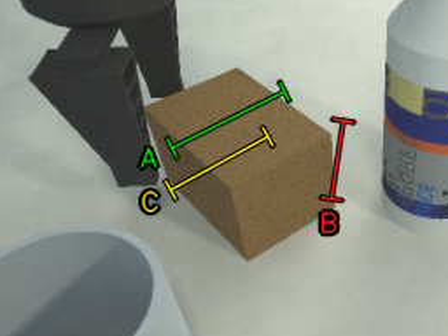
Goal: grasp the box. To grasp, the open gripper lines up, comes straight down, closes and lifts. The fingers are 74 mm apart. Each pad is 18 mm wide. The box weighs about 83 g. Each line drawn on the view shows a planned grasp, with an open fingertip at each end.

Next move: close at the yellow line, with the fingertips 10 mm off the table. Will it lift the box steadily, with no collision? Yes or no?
Yes
